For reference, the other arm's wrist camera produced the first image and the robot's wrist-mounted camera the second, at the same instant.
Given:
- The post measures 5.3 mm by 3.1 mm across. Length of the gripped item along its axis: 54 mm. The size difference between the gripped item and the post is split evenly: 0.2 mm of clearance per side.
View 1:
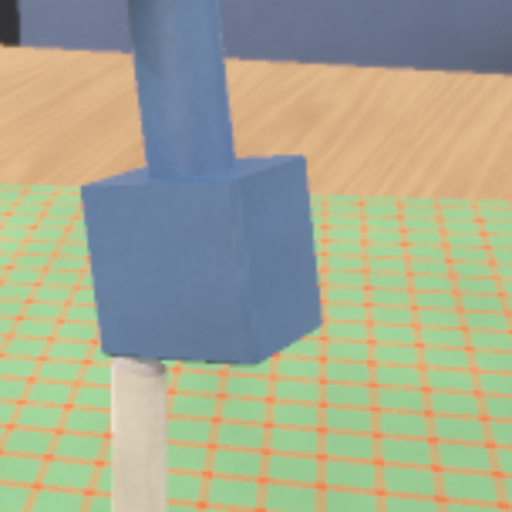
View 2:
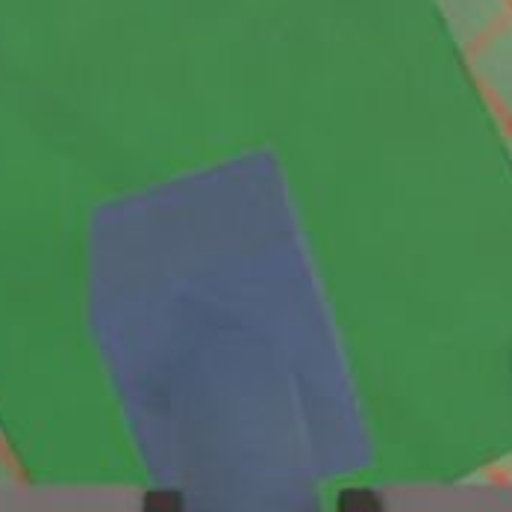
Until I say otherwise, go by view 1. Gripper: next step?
Tilt the gripped item's tail end 7° right and 12° towards the camera, pivoting on its leading end. Roll it 7° counterclockwise, as seen from its tail end. Move the gripped item 6.4 mm left and 2.8 mm away from the camera. Then push it straight on.
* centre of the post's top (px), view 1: (138, 358)
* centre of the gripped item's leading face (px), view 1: (211, 340)
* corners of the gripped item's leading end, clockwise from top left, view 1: (97, 356), (174, 318), (327, 324), (257, 367)
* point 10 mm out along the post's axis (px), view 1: (137, 257)
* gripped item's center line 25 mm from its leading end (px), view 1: (177, 55)
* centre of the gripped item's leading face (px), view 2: (215, 276)
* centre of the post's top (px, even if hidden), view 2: (256, 355)
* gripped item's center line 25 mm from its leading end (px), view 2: (245, 481)
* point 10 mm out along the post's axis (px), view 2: (275, 395)
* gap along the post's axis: 3.3 mm
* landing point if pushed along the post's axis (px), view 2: (210, 266)
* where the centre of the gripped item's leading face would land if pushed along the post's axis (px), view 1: (211, 374)
